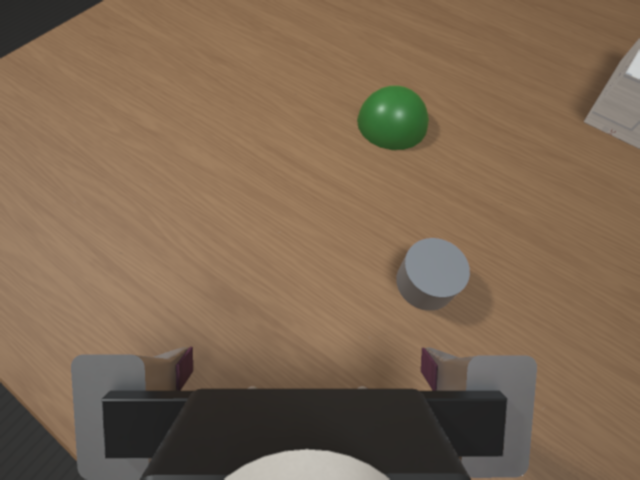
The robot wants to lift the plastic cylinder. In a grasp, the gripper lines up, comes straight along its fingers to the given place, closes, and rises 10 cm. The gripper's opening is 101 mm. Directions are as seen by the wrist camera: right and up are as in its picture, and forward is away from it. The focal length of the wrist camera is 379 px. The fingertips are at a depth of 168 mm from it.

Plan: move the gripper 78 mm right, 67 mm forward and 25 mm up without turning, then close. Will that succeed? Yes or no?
Yes

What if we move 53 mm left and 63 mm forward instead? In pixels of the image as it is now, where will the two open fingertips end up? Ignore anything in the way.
(139, 326) and (306, 327)

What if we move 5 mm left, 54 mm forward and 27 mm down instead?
(216, 376) and (388, 376)

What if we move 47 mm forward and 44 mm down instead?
(221, 411) and (399, 410)

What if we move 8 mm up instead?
(193, 340) and (421, 341)
